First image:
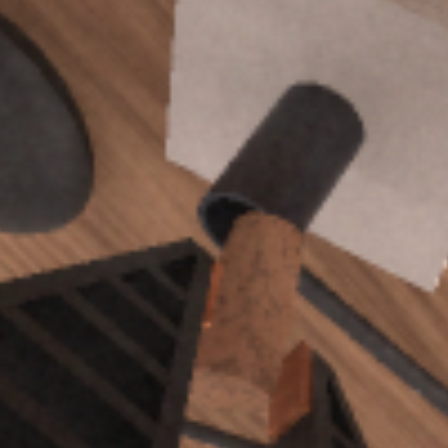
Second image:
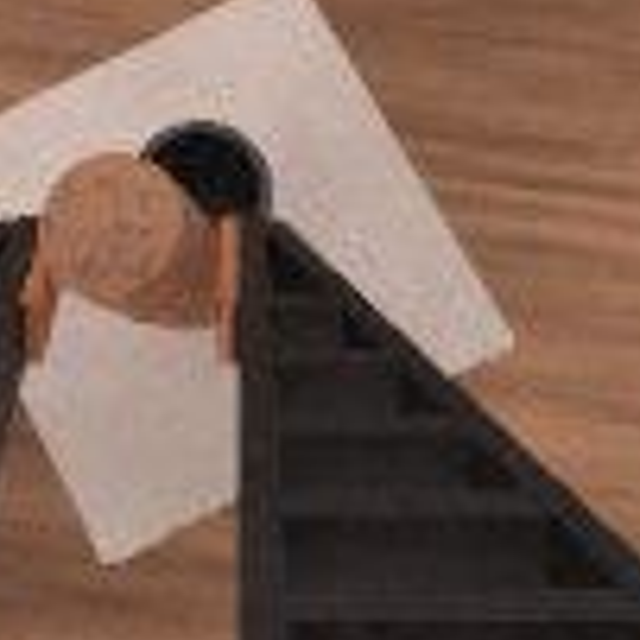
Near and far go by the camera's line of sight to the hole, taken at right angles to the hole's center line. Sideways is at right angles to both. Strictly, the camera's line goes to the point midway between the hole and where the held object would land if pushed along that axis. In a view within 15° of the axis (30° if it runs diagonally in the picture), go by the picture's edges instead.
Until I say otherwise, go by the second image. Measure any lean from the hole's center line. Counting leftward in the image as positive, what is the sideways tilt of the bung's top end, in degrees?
17°
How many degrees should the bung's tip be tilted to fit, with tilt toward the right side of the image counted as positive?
-17°
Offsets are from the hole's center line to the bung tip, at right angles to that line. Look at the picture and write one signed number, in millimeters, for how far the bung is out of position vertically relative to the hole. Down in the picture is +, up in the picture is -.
+13 mm
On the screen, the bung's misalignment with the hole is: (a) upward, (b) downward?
(b) downward
